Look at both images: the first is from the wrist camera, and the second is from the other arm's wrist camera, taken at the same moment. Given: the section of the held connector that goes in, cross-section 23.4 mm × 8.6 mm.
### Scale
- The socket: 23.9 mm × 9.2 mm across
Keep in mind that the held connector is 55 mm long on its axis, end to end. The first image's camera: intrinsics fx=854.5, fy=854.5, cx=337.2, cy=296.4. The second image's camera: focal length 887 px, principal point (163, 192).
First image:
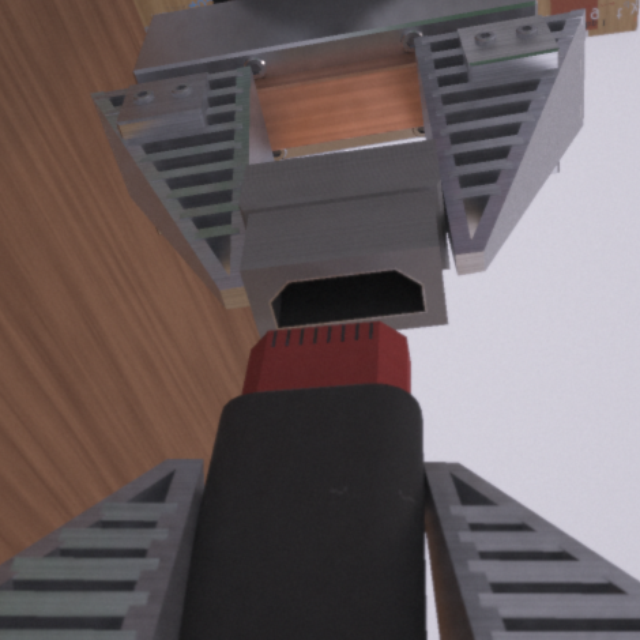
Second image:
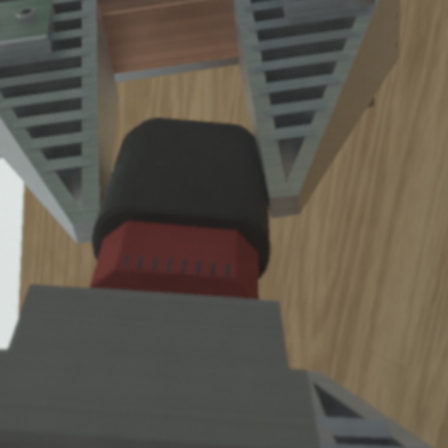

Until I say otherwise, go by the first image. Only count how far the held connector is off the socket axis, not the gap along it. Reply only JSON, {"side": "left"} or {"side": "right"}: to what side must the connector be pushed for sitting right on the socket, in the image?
{"side": "right"}
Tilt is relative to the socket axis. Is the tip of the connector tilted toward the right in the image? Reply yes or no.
yes
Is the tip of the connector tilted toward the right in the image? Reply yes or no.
yes
